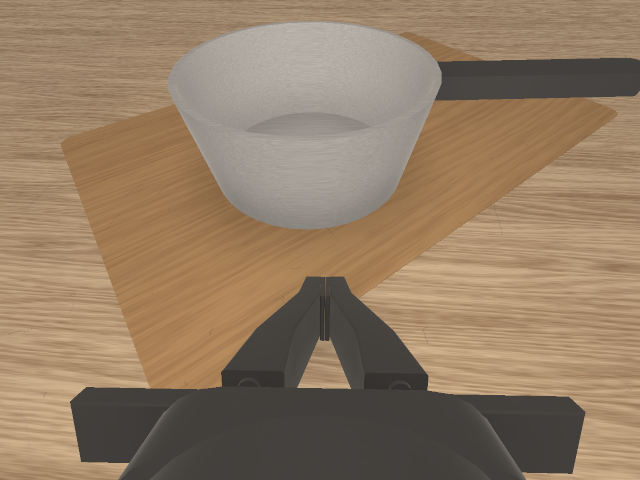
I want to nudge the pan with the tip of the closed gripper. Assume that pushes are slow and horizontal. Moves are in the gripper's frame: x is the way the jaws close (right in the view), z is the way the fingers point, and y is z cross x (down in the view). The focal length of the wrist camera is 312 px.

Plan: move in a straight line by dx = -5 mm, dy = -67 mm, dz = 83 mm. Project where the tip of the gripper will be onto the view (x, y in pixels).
(319, 164)

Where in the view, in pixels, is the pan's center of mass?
(318, 130)

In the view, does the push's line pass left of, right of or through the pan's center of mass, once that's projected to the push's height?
Through it

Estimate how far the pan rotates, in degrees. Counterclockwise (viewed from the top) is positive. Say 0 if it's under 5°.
0

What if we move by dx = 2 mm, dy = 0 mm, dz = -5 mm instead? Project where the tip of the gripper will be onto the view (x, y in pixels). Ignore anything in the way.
(328, 300)
